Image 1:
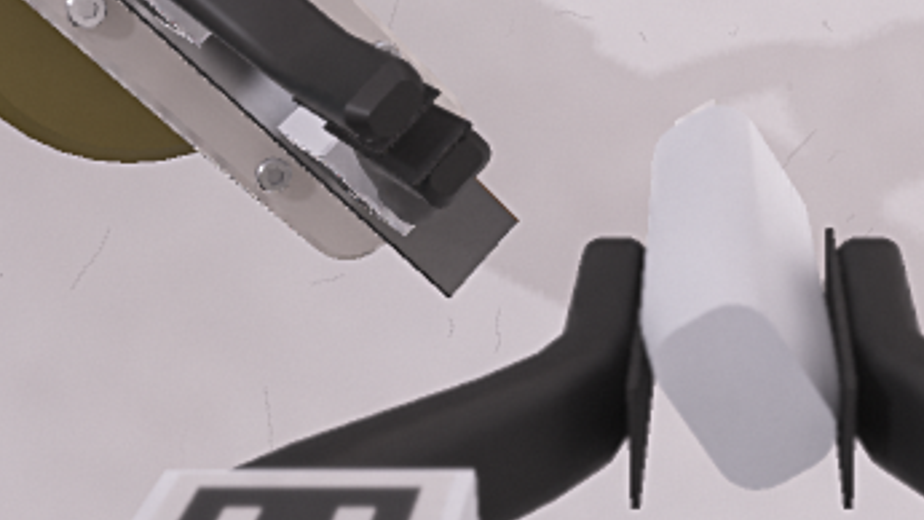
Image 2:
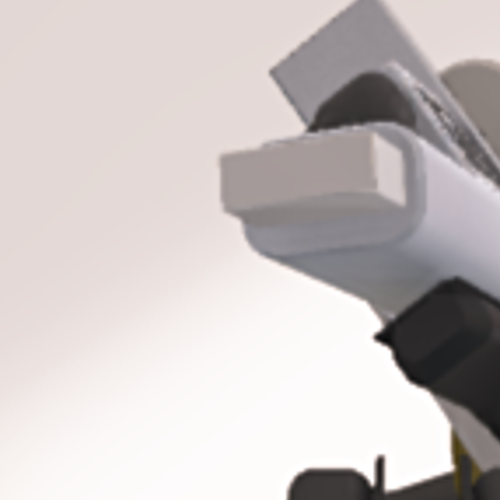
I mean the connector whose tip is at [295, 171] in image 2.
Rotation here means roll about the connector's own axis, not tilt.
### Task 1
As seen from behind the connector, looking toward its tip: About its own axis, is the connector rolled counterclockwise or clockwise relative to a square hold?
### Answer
Counterclockwise

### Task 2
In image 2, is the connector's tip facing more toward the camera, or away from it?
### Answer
Toward

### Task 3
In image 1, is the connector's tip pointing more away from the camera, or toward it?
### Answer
Away

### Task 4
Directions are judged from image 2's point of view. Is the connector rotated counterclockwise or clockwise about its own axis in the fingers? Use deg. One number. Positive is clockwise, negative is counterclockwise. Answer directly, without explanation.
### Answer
32
